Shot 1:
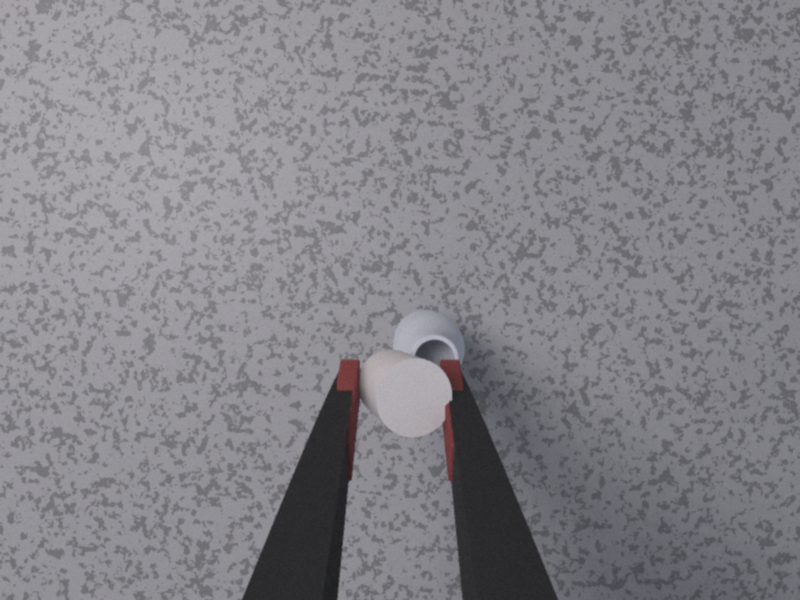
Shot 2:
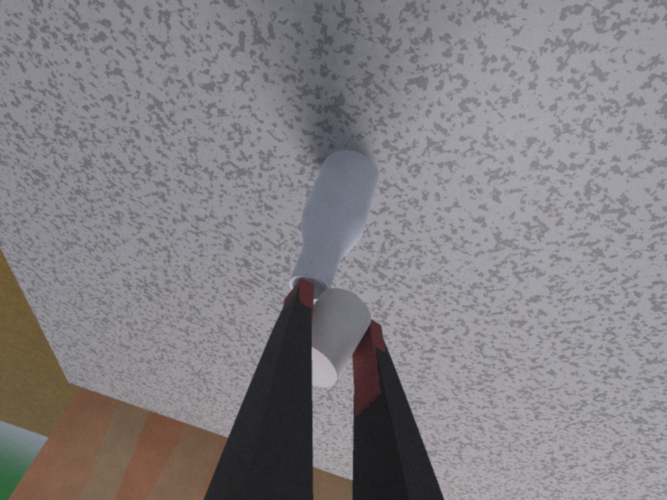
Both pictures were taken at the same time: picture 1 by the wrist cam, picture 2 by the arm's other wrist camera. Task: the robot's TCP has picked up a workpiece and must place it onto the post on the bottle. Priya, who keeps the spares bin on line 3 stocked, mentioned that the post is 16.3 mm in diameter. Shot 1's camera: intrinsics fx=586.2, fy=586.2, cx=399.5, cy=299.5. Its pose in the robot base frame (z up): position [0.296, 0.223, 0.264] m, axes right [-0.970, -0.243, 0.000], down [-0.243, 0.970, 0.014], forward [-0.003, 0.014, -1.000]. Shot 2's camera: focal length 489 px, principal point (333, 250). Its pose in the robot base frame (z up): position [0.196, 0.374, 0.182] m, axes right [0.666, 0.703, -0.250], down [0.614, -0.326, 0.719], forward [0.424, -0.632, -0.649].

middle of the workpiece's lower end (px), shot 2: (345, 309)
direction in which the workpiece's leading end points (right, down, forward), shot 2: [0.45, -0.57, 0.68]
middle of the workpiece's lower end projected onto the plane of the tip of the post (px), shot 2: (348, 299)
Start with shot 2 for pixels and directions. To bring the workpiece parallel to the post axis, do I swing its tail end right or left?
right
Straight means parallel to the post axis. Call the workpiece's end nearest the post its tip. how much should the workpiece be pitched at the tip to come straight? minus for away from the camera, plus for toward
+5°
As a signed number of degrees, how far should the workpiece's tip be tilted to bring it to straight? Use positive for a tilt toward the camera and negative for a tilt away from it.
+5°
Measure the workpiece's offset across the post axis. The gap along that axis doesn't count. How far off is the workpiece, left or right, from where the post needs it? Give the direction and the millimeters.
16.0 mm right
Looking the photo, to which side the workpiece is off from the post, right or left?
Right
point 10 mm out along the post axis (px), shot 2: (301, 308)
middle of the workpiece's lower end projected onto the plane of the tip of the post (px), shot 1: (390, 380)
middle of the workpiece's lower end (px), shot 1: (390, 383)
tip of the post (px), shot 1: (434, 359)
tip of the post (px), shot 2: (308, 288)
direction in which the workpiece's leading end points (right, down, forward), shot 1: [-0.25, 0.00, 0.97]
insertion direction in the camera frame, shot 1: [0.00, -0.01, 1.00]
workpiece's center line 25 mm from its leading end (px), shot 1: (411, 395)
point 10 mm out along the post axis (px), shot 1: (436, 363)
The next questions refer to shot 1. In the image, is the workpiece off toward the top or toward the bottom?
Bottom
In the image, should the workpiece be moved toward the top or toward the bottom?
Top
